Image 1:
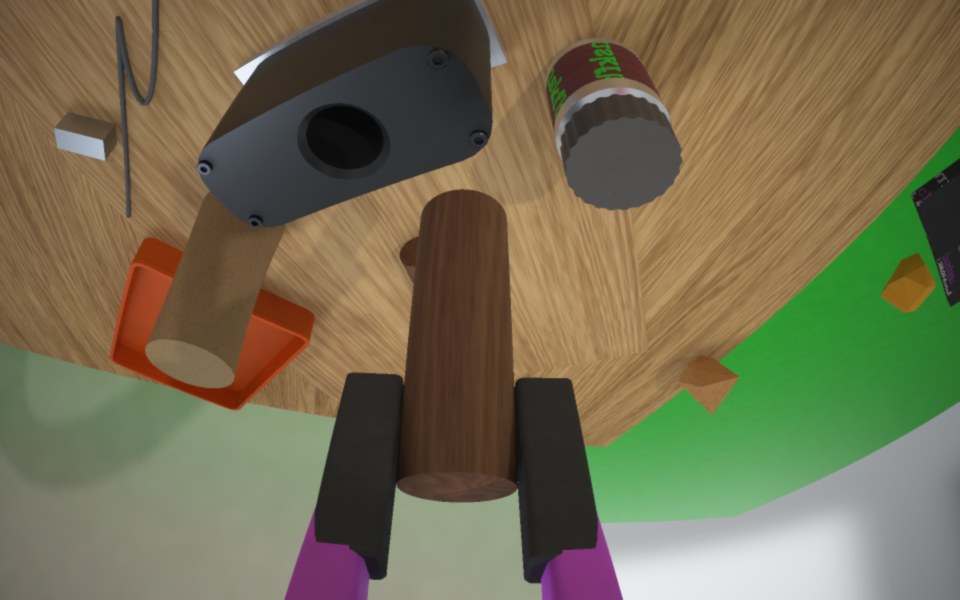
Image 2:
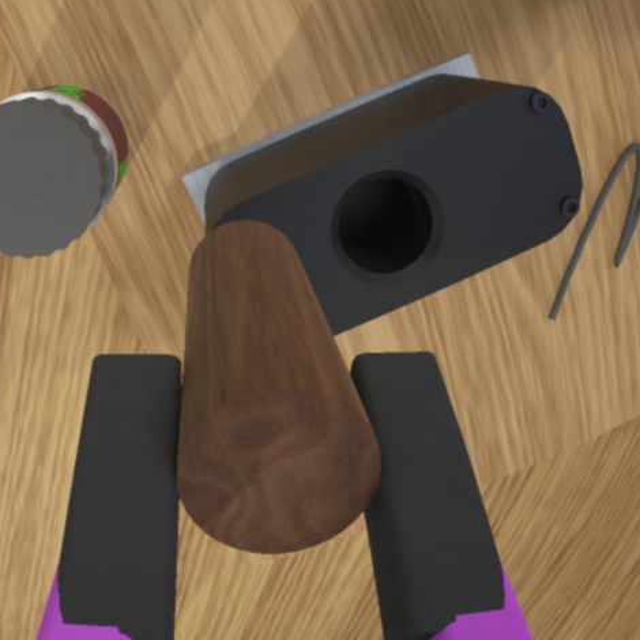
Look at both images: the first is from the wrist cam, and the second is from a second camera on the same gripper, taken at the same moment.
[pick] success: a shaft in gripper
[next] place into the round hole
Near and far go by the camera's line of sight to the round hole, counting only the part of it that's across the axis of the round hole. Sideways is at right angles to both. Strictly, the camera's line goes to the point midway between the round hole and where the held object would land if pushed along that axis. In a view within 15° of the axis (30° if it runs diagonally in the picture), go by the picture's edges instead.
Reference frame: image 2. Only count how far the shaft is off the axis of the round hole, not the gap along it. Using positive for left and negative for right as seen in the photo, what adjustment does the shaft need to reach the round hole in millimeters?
-26.9 mm
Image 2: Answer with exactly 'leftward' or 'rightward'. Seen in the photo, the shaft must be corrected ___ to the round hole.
rightward
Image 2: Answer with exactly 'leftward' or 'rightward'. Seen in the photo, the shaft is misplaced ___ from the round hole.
leftward
